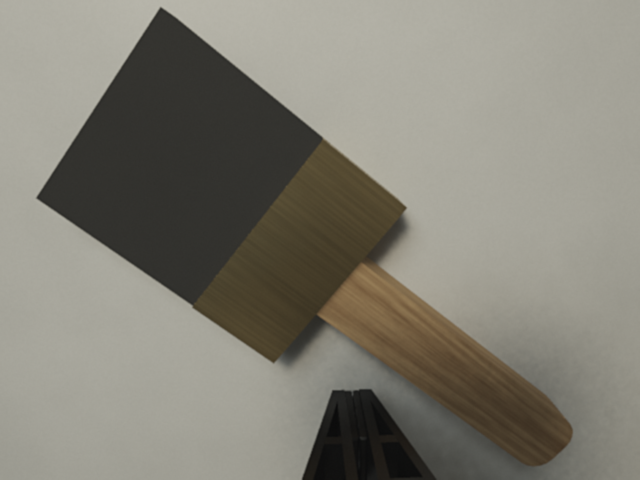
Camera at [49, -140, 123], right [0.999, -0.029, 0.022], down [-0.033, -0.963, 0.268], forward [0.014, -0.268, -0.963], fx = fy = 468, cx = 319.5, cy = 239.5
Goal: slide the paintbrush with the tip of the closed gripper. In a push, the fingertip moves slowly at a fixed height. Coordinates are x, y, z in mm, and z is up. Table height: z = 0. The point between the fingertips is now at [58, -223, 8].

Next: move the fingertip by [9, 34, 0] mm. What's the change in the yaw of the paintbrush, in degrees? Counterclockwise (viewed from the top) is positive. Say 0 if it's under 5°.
17

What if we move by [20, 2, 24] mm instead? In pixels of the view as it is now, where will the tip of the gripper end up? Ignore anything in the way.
[444, 464]
